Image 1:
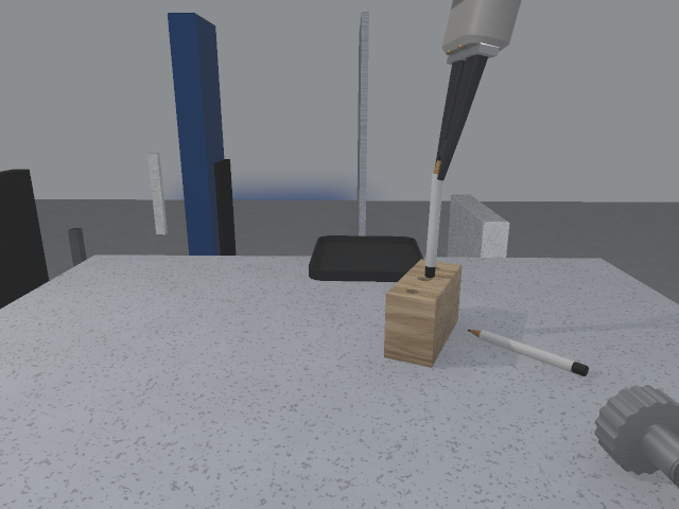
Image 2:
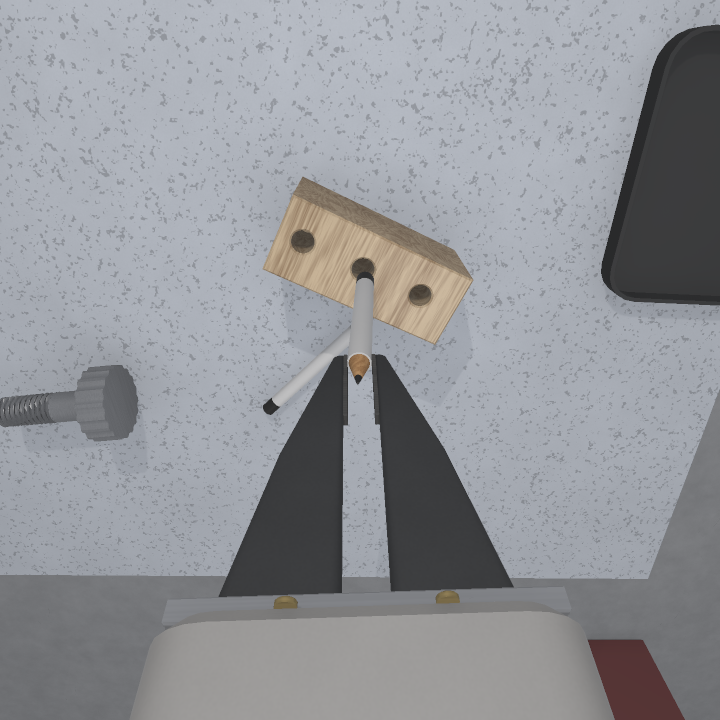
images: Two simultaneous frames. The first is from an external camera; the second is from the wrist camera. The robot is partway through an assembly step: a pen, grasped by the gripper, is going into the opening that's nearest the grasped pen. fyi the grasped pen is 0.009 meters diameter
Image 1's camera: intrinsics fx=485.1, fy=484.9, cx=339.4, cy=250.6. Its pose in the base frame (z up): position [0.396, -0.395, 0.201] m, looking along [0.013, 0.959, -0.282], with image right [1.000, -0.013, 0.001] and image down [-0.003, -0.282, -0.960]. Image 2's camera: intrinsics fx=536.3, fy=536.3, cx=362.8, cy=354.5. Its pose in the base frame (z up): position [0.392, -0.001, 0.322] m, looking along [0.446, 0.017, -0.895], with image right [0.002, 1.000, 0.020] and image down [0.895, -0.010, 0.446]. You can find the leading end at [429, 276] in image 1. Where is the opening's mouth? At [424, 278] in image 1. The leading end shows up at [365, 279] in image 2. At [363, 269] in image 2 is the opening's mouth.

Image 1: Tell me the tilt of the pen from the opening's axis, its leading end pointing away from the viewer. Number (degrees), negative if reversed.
2
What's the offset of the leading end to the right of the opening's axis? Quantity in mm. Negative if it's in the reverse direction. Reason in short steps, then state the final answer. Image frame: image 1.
Leading end at [429, 276], opening at [424, 278]
Gap along the axis ≈ 1.2 mm
Pushed straight in, it lands at [429, 277]
Its miss has a component of 5.1 px to the right
Scale that way ≈ 1.16 px/mm
Offset = 5.1 / 1.16 = 4.4 mm
Final answer: 4.4
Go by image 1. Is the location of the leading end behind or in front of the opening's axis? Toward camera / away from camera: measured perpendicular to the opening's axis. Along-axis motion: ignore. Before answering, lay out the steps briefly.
Image 1: leading end at [429, 276], opening at [424, 278]
Image 2: leading end at [365, 279], opening at [363, 269]
Let g be the gap along the axis, d the offset away from image 1's camera, and s the offset to the right in image 1
s ≈ 4.4 mm
In image 1 it looks 1.8 mm out along the axis: 0.94 g + 0.33 d = 1.8
In image 2 it looks 0.8 mm across the axis (right is positive): 0.97 d - 0.26 s = 0.8
Solving: g = 1.2 mm, d = 2.0 mm
Final answer: Behind
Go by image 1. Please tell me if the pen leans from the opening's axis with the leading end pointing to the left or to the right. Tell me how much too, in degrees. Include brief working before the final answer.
Leading end at [429, 276]
50 mm back along its center line: [434, 221]
If it were straight, that would be at [432, 220]
The difference has a component of 1.4 px to the right
At about 1.2 px/mm, that's 1.4 / 1.2 = 1.2 mm
Its tail end leans asin(1.2 / 50) = 1° that way, so its leading end points to the left
Final answer: 1° left
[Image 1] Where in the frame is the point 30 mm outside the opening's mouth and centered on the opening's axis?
[426, 245]
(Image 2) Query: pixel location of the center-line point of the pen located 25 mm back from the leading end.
[364, 297]
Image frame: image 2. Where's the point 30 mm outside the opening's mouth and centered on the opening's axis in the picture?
[364, 289]
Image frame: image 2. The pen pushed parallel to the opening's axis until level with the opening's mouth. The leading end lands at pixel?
[365, 278]
